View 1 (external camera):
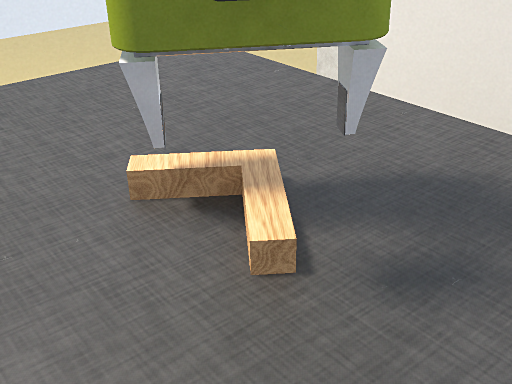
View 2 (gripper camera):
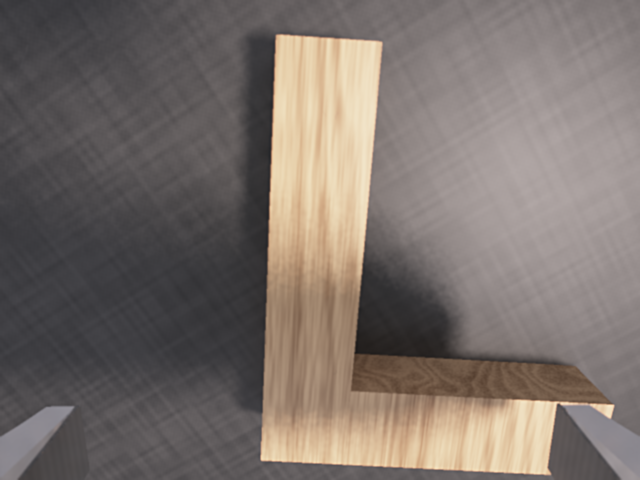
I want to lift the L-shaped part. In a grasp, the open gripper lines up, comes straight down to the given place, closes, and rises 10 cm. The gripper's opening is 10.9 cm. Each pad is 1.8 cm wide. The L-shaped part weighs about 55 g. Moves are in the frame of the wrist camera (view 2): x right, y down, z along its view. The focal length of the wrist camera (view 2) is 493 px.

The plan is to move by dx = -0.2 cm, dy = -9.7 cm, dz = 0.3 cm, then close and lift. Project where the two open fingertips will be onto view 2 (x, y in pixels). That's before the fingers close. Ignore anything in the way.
(81, 29) and (537, 28)

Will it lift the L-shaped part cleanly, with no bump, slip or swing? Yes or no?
Yes

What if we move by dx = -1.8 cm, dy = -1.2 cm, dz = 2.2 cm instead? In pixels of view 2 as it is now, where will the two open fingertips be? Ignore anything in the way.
(58, 361) and (449, 360)

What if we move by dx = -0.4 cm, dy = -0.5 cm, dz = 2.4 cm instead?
(111, 385) and (496, 384)
